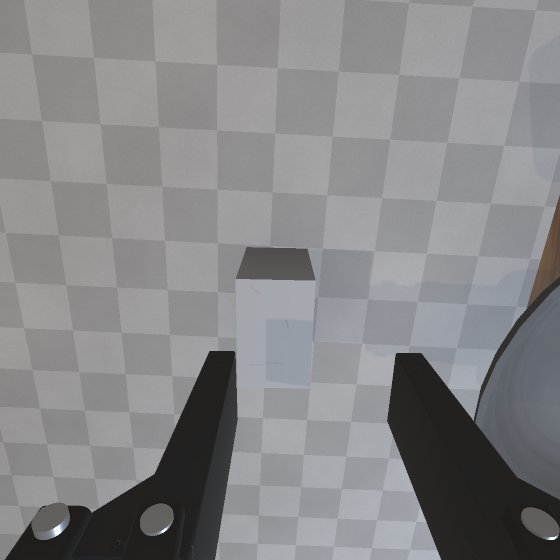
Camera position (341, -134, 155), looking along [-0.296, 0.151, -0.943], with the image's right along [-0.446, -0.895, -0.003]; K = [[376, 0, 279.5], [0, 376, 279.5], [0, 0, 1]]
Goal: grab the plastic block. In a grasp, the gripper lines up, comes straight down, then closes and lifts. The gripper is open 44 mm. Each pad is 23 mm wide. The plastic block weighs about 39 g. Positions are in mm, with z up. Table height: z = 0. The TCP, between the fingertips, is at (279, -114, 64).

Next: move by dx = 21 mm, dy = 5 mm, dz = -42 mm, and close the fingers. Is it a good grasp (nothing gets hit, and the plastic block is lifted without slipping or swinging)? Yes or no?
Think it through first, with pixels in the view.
Open fingertips: (210, 281) and (327, 283)
Their height above the table: 22 mm
Way in: clear.
The fingers overlap it by 19 mm from their tips.
Width at the pads: 25 mm
Once gripped, the pads press on it head-on.
Weight: about 39 g
Center of mass: (275, 311), 14 mm horizontally from the middle of where it's gripped
The pads can hold that.
Answer: Yes

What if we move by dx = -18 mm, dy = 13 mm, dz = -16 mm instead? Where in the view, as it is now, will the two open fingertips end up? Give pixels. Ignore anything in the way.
(234, 412) and (362, 414)
